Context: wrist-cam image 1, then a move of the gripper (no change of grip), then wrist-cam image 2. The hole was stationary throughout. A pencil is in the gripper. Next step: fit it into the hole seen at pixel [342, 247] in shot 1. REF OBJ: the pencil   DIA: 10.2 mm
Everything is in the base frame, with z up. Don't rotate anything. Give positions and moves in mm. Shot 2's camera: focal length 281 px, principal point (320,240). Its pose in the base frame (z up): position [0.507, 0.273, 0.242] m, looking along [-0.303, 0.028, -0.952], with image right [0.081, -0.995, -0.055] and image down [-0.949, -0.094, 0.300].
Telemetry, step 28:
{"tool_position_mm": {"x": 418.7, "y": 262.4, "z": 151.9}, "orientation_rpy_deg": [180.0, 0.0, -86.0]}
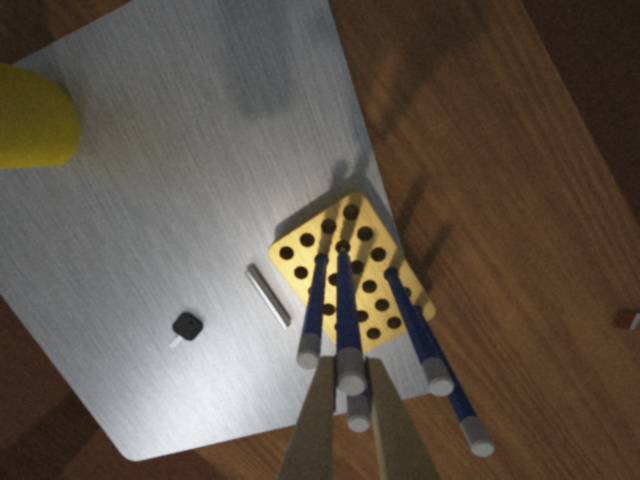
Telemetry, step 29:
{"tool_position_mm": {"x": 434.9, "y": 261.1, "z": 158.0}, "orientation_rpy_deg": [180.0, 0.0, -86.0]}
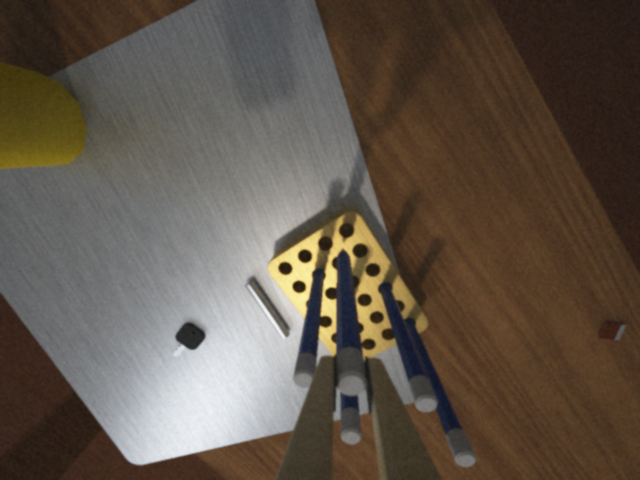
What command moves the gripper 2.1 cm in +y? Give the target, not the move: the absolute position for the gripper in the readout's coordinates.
{"x": 434.9, "y": 282.1, "z": 158.0}
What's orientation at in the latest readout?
[180.0, 0.0, -86.0]
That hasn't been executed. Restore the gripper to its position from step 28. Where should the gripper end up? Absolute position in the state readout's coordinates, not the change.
{"x": 418.7, "y": 262.4, "z": 151.9}
